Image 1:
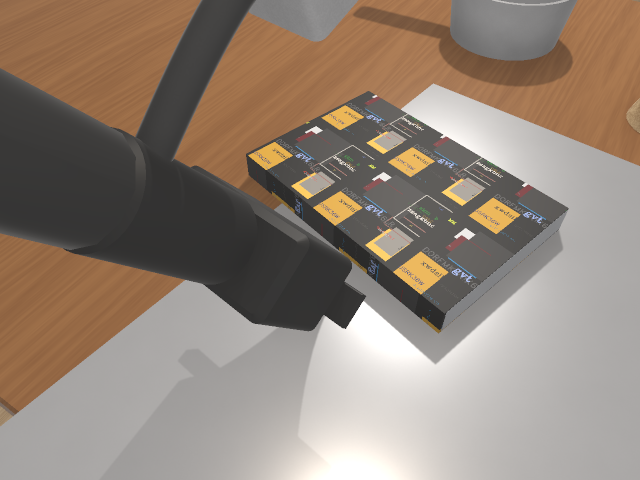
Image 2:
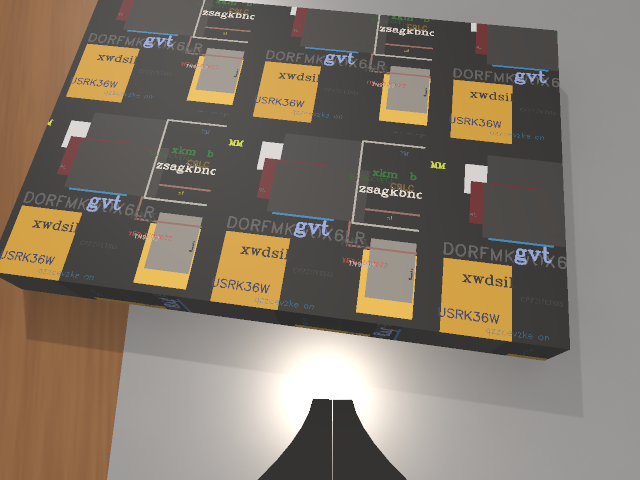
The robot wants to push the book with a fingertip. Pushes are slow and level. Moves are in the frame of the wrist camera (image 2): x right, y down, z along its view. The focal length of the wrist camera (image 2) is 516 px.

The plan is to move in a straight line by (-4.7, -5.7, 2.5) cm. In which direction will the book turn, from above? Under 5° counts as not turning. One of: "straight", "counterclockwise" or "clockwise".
clockwise
